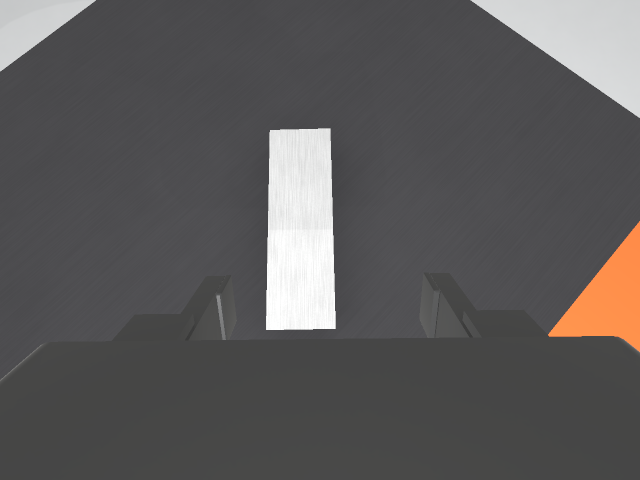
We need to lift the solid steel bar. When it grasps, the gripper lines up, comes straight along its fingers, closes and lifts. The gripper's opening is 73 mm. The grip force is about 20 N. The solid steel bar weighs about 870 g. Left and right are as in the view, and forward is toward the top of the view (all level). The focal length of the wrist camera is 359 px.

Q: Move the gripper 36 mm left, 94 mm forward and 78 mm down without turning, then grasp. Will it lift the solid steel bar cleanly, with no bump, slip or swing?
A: No.

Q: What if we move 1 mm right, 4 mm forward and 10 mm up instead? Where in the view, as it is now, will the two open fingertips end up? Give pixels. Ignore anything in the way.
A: (230, 285) and (429, 282)

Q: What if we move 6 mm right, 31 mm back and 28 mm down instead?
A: (259, 373) and (423, 372)

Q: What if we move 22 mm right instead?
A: (289, 298) and (476, 295)

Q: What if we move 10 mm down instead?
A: (240, 300) and (415, 297)

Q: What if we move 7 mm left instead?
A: (217, 298) and (403, 295)

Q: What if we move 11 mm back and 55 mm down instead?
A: (259, 327) and (396, 326)

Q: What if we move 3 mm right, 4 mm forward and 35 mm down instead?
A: (259, 294) and (408, 292)

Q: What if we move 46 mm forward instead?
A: (240, 188) and (413, 185)
